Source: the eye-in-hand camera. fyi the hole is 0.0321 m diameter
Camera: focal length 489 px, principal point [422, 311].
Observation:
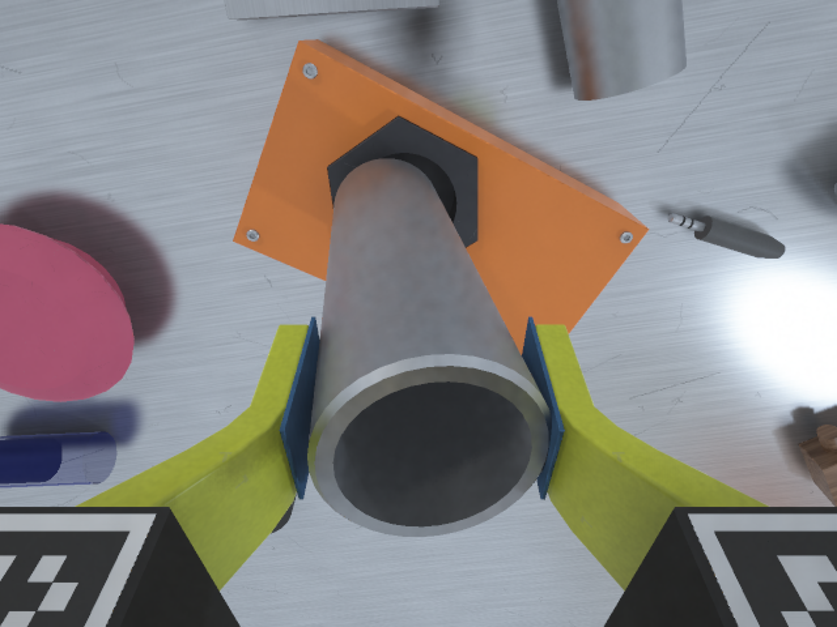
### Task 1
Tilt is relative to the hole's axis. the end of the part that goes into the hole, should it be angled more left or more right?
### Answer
right
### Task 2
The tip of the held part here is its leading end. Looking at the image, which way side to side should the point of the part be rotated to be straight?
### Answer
Right
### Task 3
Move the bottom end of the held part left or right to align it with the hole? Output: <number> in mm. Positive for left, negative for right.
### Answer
-5.2
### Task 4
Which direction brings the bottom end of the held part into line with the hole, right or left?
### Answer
Right
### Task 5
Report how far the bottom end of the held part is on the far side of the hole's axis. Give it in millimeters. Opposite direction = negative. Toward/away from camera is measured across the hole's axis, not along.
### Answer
0.9
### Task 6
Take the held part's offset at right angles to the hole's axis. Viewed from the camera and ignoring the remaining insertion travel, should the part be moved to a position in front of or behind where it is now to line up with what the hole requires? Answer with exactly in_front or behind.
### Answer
in_front
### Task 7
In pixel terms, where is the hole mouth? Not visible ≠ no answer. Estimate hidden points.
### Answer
[405, 205]
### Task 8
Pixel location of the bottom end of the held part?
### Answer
[387, 212]
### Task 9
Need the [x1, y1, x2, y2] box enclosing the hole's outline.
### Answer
[353, 153, 456, 253]
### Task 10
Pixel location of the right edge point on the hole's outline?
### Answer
[455, 214]
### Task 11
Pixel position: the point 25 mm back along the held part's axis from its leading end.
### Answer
[393, 243]
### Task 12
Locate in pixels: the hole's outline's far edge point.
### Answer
[397, 252]
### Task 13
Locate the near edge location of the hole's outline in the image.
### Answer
[413, 153]
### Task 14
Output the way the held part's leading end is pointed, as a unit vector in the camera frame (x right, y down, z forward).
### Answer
[-0.12, -0.49, 0.86]
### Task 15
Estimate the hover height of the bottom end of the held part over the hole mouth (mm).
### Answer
6.0
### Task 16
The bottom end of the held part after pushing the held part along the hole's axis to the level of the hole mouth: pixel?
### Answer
[388, 205]
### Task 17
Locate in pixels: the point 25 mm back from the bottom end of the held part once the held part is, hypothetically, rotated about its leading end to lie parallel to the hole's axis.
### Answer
[381, 243]
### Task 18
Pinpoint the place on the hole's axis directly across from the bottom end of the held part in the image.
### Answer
[404, 212]
